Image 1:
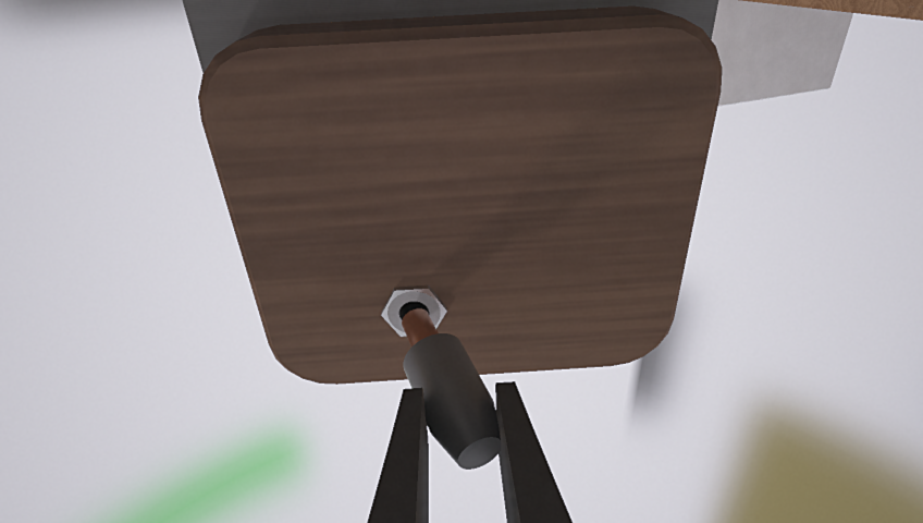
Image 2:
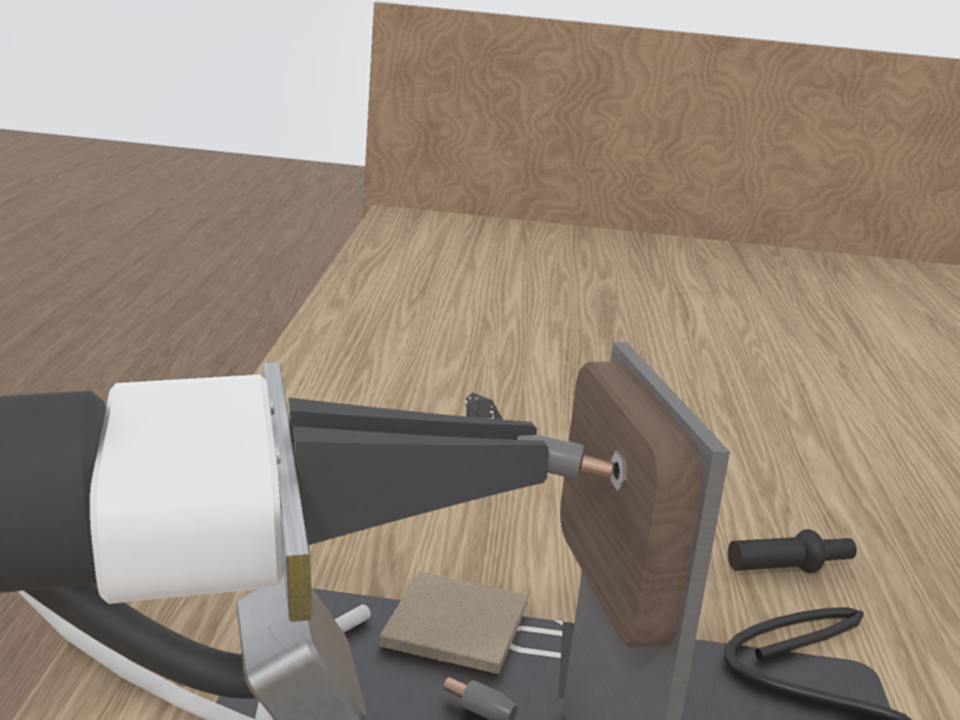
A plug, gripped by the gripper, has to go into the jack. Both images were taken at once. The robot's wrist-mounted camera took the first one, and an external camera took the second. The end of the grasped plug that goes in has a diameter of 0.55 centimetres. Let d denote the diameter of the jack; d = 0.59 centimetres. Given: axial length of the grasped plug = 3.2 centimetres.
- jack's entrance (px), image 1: [414, 313]
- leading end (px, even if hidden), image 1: [414, 317]
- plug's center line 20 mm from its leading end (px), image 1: [451, 395]
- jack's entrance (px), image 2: [616, 470]
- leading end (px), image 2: [613, 470]
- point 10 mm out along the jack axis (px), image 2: [586, 471]
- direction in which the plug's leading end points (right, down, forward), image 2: [0.97, 0.23, -0.04]
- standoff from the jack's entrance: 1 mm
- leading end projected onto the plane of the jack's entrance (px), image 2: [616, 470]
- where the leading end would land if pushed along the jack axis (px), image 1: [414, 313]

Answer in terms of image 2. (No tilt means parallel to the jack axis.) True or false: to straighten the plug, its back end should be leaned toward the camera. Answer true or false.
true

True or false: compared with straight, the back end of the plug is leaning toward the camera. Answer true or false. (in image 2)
false

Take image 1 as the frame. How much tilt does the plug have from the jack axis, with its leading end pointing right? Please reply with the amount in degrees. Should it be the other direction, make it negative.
-20

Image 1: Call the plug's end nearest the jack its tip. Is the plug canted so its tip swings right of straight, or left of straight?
Left
